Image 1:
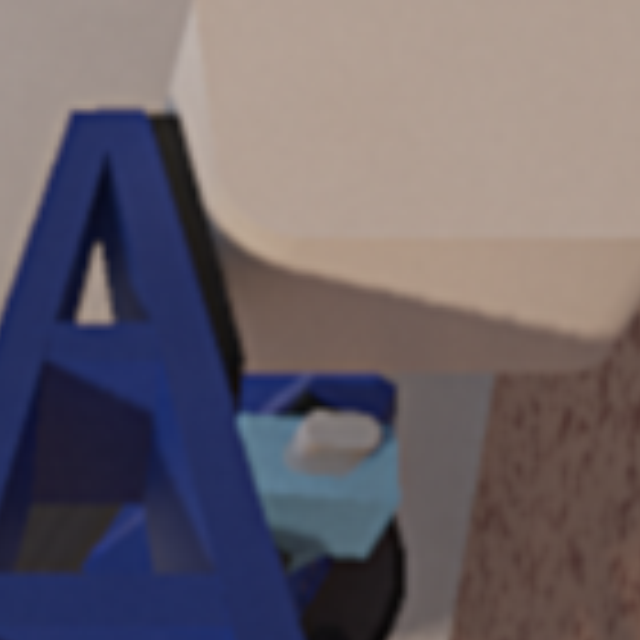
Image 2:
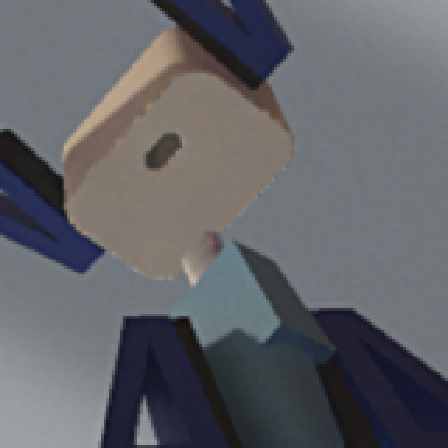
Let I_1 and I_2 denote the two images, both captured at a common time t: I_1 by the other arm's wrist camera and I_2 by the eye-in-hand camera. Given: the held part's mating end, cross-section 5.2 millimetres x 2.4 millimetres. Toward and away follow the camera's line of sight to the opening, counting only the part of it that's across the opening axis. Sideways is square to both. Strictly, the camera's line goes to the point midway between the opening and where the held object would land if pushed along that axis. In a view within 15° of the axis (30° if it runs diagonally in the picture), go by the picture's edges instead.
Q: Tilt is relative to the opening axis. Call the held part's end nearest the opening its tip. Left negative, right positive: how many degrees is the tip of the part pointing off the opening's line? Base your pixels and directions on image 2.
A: -6°
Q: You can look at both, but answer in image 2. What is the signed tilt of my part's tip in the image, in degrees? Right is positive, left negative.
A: -6°
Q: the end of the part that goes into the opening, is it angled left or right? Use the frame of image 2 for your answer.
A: left
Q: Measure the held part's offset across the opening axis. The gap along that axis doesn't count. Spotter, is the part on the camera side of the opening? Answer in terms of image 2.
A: No
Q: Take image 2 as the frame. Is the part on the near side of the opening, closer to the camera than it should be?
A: No
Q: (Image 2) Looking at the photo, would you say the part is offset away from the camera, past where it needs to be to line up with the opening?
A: Yes
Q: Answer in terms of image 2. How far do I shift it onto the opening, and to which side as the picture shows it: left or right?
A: 1.7 mm to the left
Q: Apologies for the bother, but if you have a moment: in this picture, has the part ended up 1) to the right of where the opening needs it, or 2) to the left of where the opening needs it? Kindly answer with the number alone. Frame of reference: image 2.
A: 1
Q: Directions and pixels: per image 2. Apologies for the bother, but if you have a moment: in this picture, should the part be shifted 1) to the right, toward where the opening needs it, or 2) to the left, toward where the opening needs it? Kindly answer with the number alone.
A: 2
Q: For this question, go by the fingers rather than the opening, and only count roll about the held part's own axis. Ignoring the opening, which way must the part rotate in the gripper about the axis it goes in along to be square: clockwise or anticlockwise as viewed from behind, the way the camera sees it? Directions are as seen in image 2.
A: anticlockwise
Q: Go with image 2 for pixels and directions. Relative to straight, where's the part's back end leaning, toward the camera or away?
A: It's leaning away from the camera.
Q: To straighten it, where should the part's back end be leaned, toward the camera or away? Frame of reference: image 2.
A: It should be leaned toward the camera.
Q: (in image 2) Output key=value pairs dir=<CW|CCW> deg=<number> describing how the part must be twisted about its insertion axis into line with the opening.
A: dir=CW deg=5
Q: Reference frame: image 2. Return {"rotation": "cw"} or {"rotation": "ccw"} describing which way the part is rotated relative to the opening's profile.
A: {"rotation": "ccw"}
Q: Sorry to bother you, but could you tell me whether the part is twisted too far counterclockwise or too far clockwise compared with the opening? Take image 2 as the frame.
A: Counterclockwise
